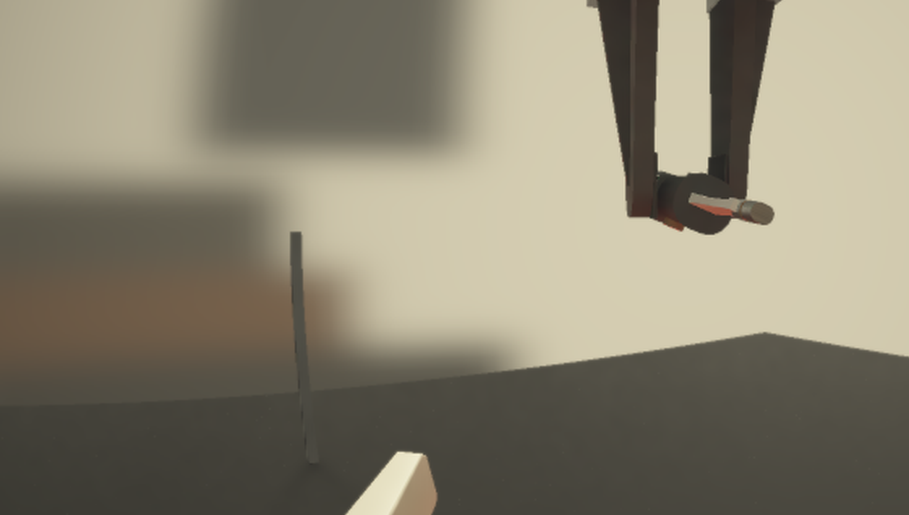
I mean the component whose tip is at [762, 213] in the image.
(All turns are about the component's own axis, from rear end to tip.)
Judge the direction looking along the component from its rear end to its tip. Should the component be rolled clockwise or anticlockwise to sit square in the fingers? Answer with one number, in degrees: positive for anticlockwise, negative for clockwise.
-22

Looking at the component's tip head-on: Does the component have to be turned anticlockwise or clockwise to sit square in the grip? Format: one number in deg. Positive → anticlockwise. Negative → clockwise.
22

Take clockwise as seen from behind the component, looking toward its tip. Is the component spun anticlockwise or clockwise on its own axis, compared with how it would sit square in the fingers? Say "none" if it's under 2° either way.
Anticlockwise
